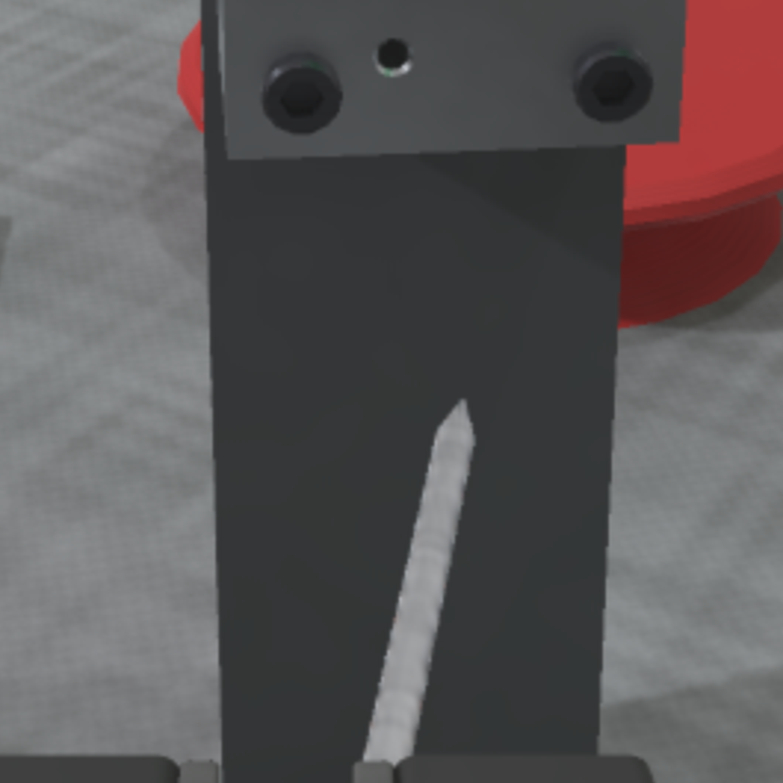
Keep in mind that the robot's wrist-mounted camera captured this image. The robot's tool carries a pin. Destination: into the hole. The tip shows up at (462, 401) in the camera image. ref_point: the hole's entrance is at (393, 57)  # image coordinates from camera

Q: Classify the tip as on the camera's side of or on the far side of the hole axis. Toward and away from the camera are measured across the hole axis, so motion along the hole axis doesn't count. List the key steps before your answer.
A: Tip at (462, 401), hole at (393, 57)
Gap along the axis ≈ 41.0 mm
Pushed straight in, it lands at (385, 89)
Its miss has a component of 29.3 px away from the camera
Scale that way ≈ 12.48 px/mm
Offset = 29.3 / 12.48 = 2.3 mm
Answer: far side

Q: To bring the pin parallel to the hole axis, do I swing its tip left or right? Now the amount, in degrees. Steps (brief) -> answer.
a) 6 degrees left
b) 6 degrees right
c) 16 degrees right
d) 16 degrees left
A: Tip at (462, 401)
20 mm back along its center line: (405, 672)
If it were straight, that would be at (524, 647)
The difference has a component of 121.8 px left
At about 21.92 px/mm, that's 121.8 / 21.92 = 5.6 mm
Its back end leans asin(5.6 / 20) = 16° that way, so its tip points right
Answer: d

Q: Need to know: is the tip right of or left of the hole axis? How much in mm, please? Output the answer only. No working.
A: left, 1.2 mm

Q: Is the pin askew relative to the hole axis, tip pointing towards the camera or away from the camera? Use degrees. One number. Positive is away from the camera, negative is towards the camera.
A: -1

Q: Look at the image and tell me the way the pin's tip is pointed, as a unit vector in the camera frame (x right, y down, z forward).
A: [0.21, -0.41, 0.89]
